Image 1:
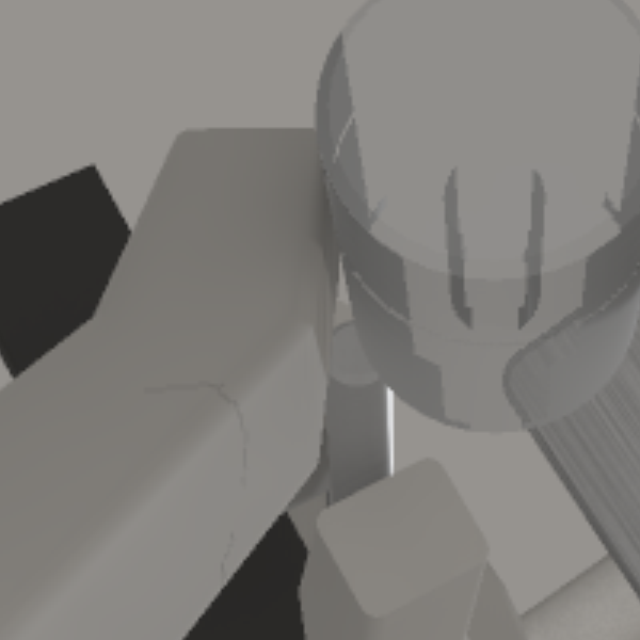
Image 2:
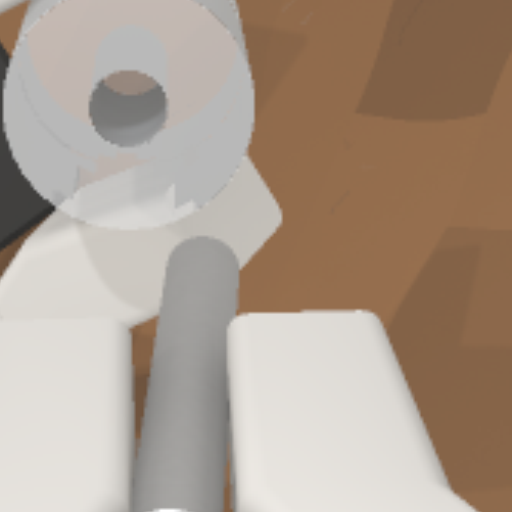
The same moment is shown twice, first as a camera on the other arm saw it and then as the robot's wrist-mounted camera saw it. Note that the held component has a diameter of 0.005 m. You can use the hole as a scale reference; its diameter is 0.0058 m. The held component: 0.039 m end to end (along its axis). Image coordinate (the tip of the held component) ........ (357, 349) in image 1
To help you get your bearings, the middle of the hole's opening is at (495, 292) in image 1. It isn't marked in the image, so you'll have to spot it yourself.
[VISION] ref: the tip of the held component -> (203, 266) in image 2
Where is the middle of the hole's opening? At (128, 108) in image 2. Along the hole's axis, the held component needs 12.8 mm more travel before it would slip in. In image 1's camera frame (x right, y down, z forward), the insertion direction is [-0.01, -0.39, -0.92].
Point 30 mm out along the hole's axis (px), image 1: (496, 416)
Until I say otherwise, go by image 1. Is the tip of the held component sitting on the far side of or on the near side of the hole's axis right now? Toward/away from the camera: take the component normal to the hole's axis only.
Far side
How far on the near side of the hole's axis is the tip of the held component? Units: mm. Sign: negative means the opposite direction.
-1.2
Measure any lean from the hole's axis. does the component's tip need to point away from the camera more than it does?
no
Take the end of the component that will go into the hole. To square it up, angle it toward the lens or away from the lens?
Toward the lens
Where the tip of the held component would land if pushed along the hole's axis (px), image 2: (199, 215)
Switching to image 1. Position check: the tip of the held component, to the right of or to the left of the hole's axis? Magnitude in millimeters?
Left, 9.7 mm
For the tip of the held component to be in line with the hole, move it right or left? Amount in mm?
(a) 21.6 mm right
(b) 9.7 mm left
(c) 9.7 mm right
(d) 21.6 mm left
c
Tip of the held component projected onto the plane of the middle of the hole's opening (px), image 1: (344, 290)
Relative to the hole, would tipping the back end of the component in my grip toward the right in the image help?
Yes
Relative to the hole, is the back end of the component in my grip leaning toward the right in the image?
No
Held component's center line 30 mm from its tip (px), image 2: (180, 476)
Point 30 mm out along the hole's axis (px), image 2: (121, 223)
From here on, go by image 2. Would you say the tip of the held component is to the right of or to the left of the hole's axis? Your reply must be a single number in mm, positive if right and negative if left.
+5.4
